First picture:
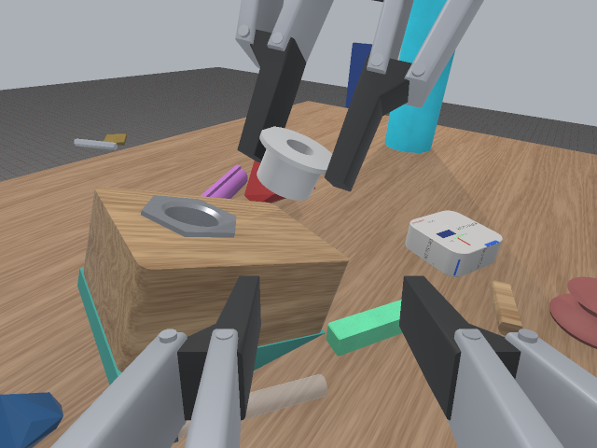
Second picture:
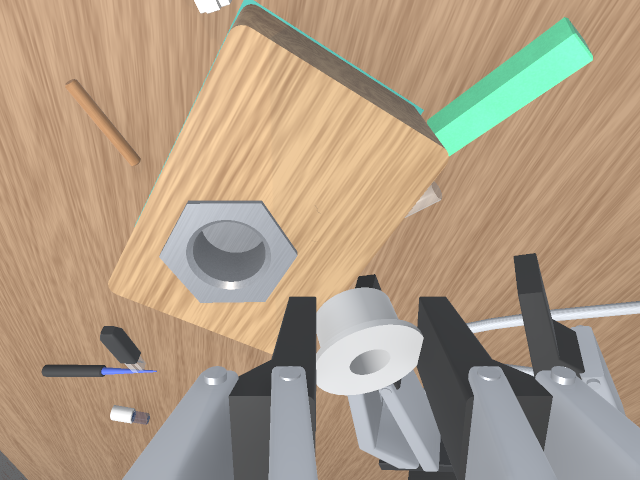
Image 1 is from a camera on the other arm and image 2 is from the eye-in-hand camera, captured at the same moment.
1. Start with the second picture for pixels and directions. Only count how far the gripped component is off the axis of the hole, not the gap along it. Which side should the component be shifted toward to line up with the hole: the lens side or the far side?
the lens side
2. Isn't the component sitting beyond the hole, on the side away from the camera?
Yes
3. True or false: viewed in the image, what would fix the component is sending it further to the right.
False
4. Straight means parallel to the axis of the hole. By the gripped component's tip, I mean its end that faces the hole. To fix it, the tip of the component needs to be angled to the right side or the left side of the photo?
It needs to be angled to the right side.
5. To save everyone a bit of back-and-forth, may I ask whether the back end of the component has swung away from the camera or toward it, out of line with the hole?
Away
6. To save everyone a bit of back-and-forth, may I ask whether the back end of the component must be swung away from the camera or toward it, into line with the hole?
Toward
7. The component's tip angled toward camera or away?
toward
